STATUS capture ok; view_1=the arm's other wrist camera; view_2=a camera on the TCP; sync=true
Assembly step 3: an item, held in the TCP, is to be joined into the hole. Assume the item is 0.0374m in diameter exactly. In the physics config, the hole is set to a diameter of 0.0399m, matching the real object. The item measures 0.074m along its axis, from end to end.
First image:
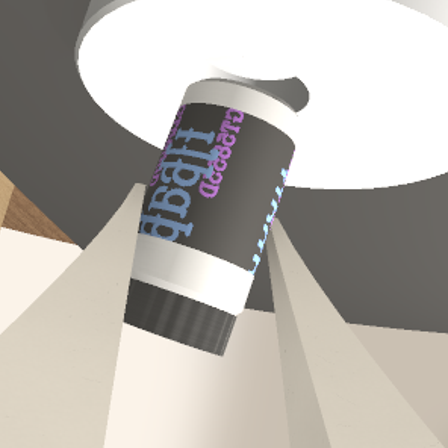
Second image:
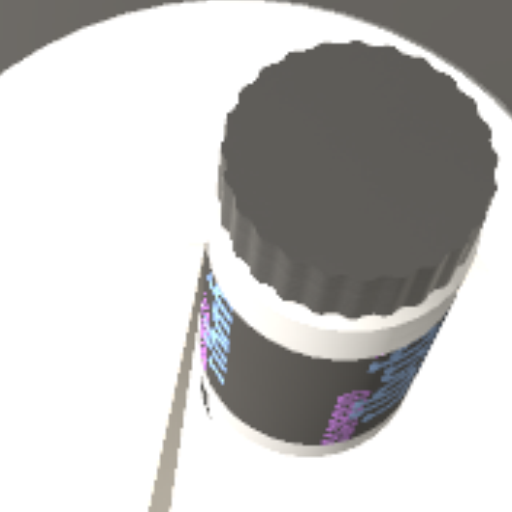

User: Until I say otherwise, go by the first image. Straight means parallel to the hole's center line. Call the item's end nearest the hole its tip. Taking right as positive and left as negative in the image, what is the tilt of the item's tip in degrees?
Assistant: 8°
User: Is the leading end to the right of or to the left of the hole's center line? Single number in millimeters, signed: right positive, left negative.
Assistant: 0.8
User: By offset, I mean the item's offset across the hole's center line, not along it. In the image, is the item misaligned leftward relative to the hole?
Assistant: No
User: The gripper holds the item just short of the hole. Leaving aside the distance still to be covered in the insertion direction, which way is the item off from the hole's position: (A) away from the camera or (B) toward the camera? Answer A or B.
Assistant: A
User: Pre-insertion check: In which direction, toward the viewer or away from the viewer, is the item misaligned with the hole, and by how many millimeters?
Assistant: Away from the viewer, 1.3 mm
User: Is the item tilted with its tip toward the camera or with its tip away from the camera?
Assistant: It's tilted 5° with its tip toward the camera.
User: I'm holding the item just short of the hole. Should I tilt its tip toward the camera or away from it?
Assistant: Away from the camera.
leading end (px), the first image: [245, 104]
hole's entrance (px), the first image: [245, 89]
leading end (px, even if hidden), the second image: [304, 361]
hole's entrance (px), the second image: [311, 373]
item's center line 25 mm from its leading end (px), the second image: [320, 306]
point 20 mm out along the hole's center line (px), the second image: [308, 343]
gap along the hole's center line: 4.5 mm
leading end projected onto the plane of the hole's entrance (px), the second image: [305, 367]
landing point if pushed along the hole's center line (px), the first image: [247, 92]
